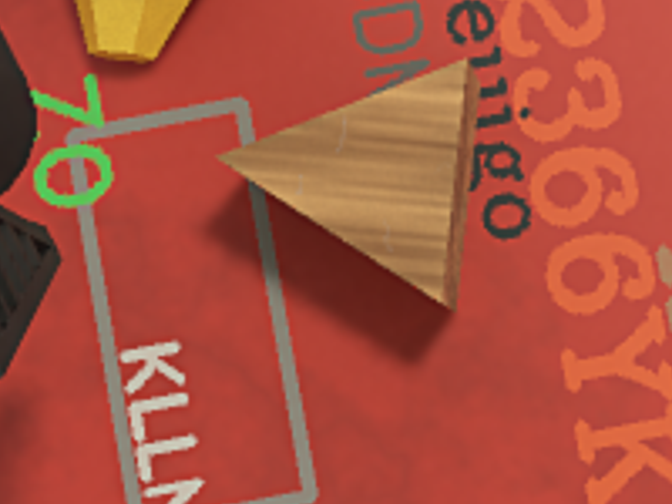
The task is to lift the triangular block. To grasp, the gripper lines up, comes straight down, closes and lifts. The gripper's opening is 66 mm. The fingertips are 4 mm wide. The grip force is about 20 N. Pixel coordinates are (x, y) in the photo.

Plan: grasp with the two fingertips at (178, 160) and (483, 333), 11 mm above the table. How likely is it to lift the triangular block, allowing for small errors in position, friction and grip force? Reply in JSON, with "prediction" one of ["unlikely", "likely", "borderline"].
{"prediction": "borderline"}
